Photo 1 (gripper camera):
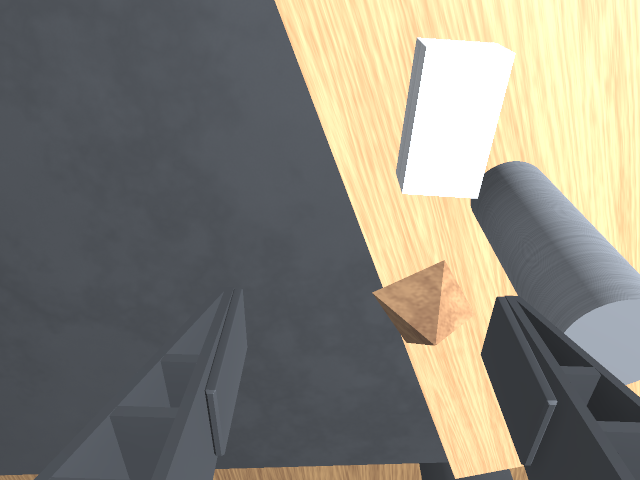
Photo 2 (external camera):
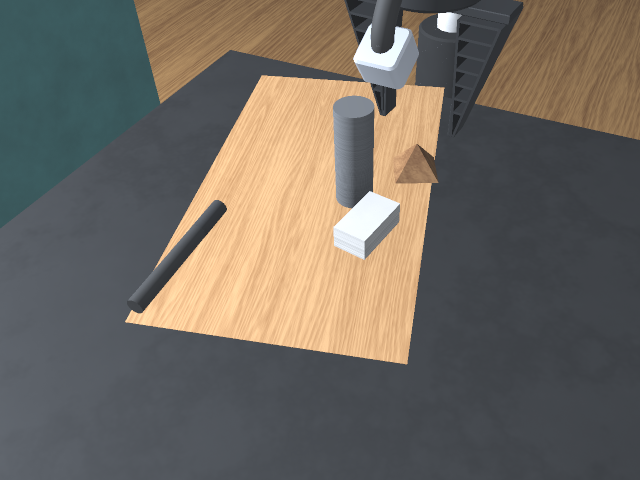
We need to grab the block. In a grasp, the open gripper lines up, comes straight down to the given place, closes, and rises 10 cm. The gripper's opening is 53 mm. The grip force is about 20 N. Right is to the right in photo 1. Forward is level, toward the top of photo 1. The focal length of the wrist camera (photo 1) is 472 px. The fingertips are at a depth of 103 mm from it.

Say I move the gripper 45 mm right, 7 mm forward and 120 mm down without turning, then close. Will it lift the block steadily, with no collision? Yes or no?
Yes

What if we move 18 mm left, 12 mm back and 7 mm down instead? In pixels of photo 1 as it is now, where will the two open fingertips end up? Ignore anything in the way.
[180, 335] and [396, 342]

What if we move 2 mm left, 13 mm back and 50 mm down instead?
[266, 248] and [430, 253]
